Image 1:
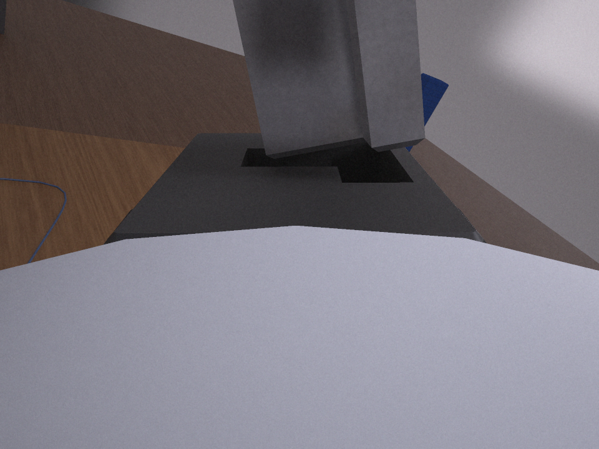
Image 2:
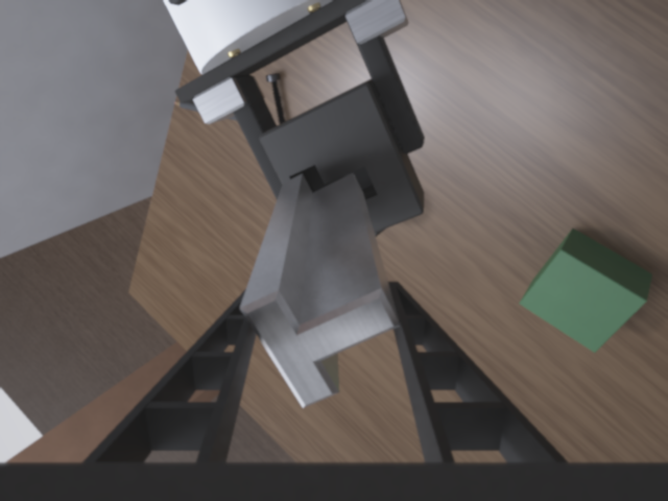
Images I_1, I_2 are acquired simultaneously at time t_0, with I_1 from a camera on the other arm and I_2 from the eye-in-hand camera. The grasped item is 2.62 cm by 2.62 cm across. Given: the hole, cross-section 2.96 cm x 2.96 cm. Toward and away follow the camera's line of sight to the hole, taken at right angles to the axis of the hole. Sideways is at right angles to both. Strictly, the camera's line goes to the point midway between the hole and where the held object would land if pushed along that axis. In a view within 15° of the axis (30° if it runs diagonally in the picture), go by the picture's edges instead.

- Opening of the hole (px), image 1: [319, 156]
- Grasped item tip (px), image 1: [336, 143]
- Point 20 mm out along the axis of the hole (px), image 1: [322, 46]
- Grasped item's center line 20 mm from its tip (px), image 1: [319, 29]
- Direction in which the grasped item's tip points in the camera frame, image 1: [0.18, 0.91, 0.38]
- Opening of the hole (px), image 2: [337, 195]
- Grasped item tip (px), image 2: [328, 197]
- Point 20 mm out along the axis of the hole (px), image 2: [328, 210]
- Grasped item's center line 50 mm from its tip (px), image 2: [328, 238]
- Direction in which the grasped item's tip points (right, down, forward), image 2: [0.00, -0.36, 0.93]
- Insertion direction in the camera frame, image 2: [0.18, -0.38, 0.91]
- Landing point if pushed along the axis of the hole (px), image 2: [329, 195]
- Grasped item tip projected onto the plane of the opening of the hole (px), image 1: [335, 158]
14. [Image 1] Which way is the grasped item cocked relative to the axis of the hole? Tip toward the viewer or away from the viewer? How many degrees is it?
Toward, 2.2 deg
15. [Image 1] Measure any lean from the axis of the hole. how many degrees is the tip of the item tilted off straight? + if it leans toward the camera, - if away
+2.2°
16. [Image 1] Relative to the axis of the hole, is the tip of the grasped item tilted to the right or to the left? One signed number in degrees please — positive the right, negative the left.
+10.5
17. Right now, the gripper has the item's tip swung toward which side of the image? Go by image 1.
Right
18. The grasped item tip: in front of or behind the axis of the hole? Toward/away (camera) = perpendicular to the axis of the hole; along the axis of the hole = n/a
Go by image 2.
Behind
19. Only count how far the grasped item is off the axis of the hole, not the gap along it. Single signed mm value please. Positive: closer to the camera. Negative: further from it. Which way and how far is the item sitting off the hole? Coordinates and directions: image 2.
-2
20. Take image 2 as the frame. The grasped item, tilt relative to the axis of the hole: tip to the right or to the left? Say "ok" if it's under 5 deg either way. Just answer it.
Left
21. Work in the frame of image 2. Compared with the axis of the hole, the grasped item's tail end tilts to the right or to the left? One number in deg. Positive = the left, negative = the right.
-8.2
